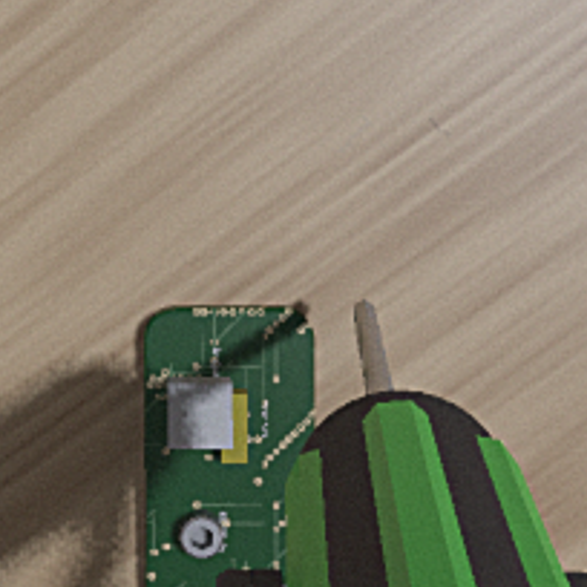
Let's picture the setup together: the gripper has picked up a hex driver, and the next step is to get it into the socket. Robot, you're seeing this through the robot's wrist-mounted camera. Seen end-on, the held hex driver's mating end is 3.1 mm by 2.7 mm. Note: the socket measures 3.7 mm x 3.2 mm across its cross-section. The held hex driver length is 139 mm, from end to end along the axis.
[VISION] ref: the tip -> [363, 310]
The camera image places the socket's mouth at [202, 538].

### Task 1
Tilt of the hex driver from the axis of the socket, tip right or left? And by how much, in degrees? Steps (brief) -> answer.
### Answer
Tip at [363, 310]
50 mm back along its center line: [386, 423]
If it were straight, that would be at [423, 371]
The difference has a component of 36.0 px left
At about 9.64 px/mm, that's 36.0 / 9.64 = 3.7 mm
Its rear end leans asin(3.7 / 50) = 4° that way, so its tip points right
So: 4° right
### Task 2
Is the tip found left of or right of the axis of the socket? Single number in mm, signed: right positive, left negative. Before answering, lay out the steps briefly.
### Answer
Tip at [363, 310], socket at [202, 538]
Gap along the axis ≈ 11.6 mm
Pushed straight in, it lands at [353, 299]
Its miss has a component of 148.4 px right
Scale that way ≈ 7.07 px/mm
Offset = 148.4 / 7.07 = 21.0 mm
So: 21.0
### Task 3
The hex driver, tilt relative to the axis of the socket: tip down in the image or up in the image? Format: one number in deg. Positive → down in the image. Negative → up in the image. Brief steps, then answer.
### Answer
Tip at [363, 310]
50 mm back along its center line: [386, 423]
If it were straight, that would be at [423, 371]
The difference has a component of 52.8 px down in the image
At about 9.39 px/mm, that's 52.8 / 9.39 = 5.6 mm
Its rear end leans asin(5.6 / 50) = 6° that way, so its tip points up in the image
So: -6
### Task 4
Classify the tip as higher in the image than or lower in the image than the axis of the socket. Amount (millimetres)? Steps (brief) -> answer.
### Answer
Tip at [363, 310], socket at [202, 538]
Gap along the axis ≈ 11.6 mm
Pushed straight in, it lands at [353, 299]
Its miss has a component of 241.0 px up in the image
Scale that way ≈ 6.92 px/mm
Offset = 241.0 / 6.92 = 34.8 mm
So: 34.8 mm higher
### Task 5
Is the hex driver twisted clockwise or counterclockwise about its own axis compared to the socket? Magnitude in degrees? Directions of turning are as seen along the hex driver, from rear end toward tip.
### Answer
Can't tell exactly from this view: probably between 23° clockwise and 10° counterclockwise. I'd look again from closer, or from another side.
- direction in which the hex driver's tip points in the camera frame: [0.15, -0.19, 0.97]
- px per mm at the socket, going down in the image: 6.8
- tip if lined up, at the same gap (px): [204, 560]
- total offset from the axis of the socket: 40.7 mm
